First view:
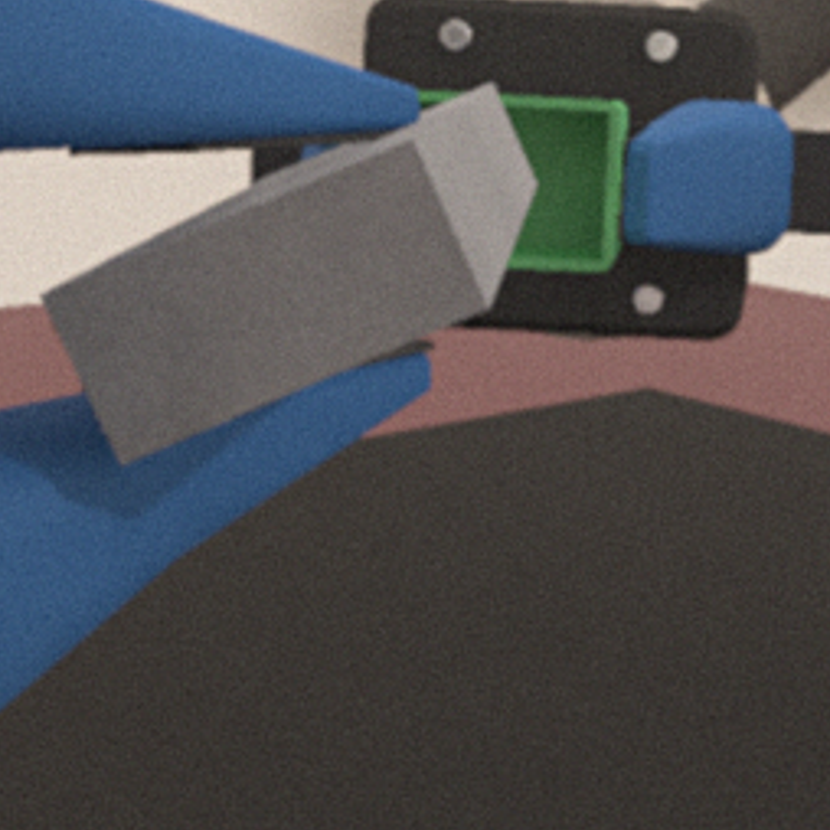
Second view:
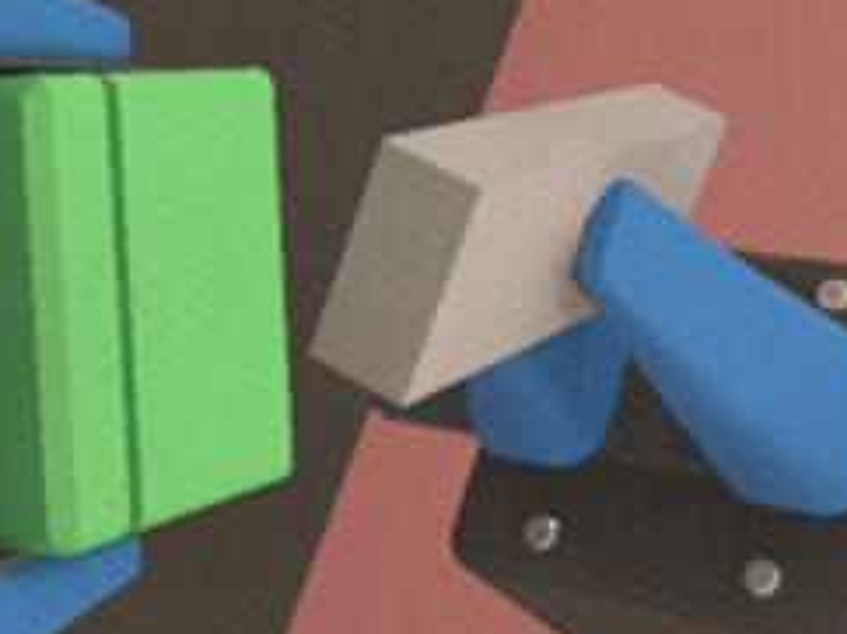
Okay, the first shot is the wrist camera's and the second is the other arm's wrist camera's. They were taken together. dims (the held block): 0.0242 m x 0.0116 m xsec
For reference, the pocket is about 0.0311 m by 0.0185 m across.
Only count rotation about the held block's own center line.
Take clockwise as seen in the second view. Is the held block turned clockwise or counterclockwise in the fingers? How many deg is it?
21 degrees clockwise
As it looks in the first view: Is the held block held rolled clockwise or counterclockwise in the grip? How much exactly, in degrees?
21 degrees counterclockwise
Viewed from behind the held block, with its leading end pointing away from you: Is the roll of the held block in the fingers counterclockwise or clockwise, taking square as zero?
counterclockwise
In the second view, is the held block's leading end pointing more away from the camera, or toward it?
toward
